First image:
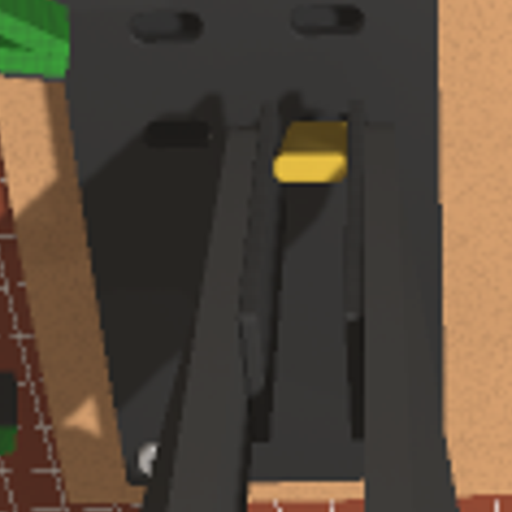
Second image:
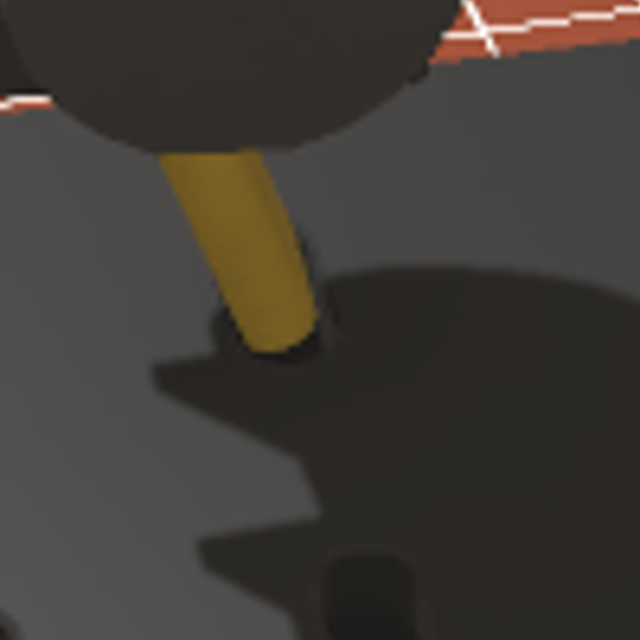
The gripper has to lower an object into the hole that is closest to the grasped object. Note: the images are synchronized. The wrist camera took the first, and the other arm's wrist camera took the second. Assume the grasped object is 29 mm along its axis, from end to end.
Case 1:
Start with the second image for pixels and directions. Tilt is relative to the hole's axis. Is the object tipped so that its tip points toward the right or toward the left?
Its tip points toward the right.
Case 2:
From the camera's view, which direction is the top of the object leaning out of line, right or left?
Left
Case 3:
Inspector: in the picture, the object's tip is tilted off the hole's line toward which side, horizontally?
Right
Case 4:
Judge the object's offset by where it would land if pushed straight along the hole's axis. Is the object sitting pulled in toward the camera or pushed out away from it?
Pulled in toward the camera, 1.6 mm.
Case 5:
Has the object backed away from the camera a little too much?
No
